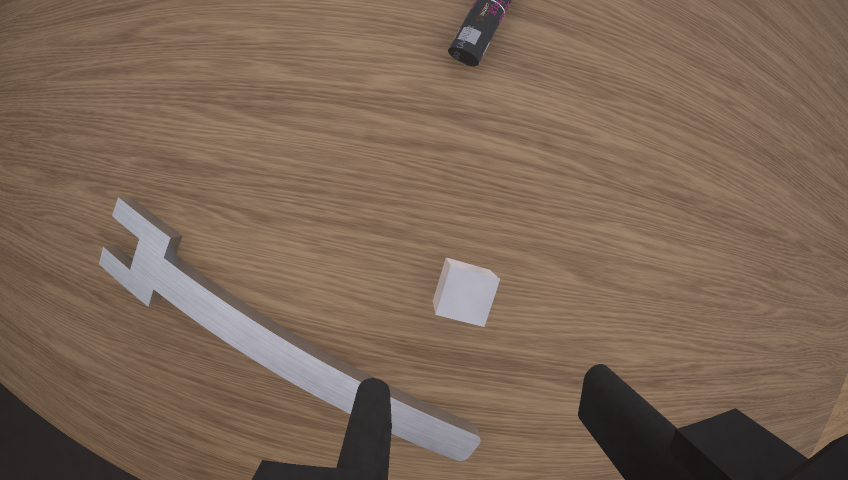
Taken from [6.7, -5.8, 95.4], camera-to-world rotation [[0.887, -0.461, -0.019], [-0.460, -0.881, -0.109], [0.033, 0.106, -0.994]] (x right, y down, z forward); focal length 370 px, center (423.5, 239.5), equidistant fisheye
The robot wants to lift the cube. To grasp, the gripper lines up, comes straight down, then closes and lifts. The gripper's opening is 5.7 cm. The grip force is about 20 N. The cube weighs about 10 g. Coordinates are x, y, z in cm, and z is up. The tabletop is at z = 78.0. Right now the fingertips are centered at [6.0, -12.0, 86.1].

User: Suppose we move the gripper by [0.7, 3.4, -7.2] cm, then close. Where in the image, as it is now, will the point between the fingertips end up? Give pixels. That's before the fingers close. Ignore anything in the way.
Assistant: [439, 255]

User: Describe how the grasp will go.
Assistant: It slips out as the fingers close.

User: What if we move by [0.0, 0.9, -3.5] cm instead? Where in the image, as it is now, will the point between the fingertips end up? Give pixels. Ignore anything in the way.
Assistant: [461, 336]
